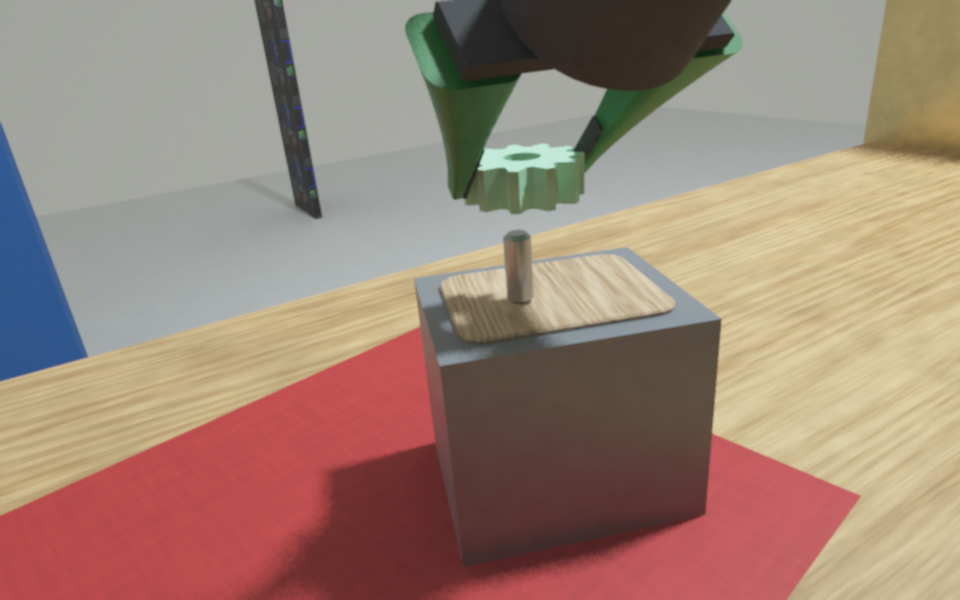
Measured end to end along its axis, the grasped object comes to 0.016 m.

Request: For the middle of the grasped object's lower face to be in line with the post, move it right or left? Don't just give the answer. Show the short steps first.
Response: Leading end at (523, 196), post at (516, 232)
Gap along the axis ≈ 15.6 mm
Pushed straight on, it lands at (525, 233)
Its miss has a component of 8.6 px right
Scale that way ≈ 2.43 px/mm
Offset = 8.6 / 2.43 = 3.5 mm
So: left
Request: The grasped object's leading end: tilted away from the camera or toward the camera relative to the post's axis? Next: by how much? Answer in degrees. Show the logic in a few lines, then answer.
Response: If it were straight, the grasped object would be seen about 75° from end-on
It's seen about 75° from end-on
Its tail end leans 75 - 75 = 0°
So: 0 degrees
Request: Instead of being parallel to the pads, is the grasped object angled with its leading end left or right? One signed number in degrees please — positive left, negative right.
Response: 0
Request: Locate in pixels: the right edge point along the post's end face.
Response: (526, 232)
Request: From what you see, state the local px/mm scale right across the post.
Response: 2.4
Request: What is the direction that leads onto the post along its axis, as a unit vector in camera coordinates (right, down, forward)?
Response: [0.08, 0.91, 0.40]
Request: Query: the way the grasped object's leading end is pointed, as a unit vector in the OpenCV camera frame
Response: [0.07, 0.91, 0.41]
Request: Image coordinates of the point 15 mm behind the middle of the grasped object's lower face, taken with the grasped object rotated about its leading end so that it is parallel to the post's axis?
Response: (521, 159)
